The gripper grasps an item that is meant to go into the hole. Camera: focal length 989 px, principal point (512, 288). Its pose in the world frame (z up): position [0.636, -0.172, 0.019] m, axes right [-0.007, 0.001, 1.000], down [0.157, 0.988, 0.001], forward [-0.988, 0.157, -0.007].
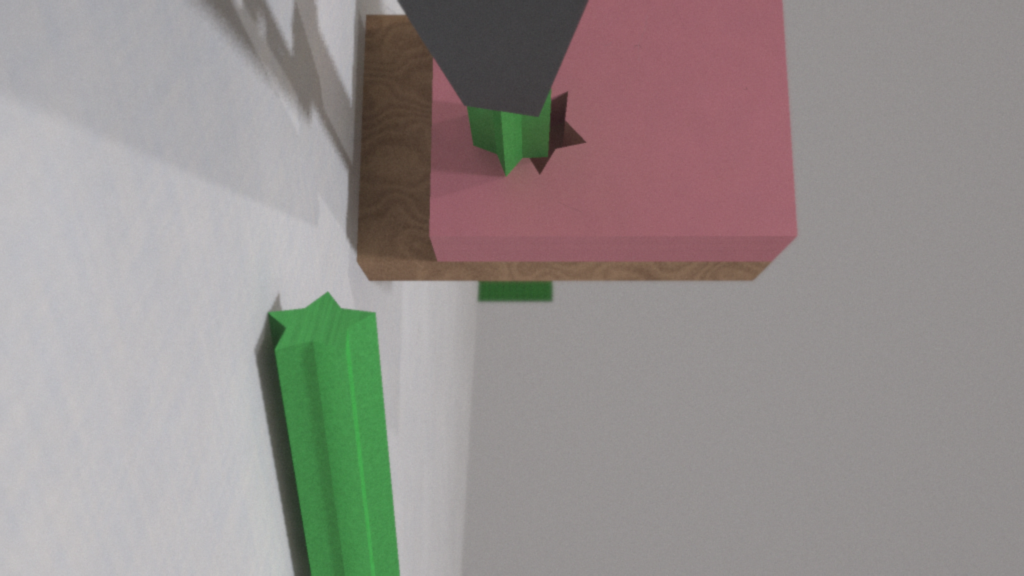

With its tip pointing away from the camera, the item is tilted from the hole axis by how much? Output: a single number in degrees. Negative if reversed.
+1
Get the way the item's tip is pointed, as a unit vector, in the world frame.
[-0.94, 0.35, 0.01]
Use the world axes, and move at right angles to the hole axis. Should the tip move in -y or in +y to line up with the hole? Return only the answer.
-y
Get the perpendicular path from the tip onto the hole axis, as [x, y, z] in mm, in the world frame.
[-1.0, -2.4, 5.4]
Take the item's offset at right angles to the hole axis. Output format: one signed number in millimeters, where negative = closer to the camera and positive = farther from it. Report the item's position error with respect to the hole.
-3
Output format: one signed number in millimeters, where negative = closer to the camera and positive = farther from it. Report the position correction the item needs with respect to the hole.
3
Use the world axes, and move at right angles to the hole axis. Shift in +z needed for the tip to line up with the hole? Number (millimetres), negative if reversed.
+5
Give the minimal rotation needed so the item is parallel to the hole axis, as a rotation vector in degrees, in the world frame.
[0, -1, -1]
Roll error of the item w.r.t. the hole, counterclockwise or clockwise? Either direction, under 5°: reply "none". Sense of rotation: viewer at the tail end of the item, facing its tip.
Clockwise
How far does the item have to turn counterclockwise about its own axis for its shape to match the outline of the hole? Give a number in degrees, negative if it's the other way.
+9
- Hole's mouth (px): (539, 128)
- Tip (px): (512, 139)
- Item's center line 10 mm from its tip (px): (511, 121)
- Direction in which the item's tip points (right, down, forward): [0.02, 0.20, 0.98]
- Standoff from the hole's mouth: 0 mm
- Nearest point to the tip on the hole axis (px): (539, 127)
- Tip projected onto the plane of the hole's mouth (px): (512, 140)
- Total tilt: 1°
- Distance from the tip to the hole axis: 6 mm
